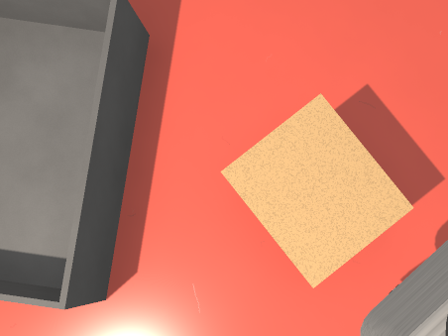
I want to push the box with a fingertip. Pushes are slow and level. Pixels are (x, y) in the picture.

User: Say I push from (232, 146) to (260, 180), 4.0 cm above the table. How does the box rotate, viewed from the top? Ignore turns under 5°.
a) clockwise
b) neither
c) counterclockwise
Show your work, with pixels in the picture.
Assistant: In the picture, it goes mostly down.
The center of mass is at (313, 198).
The push's line passes left of the center of mass.
Pushing down, left of the center of mass, turns it counterclockwise.
Answer: c
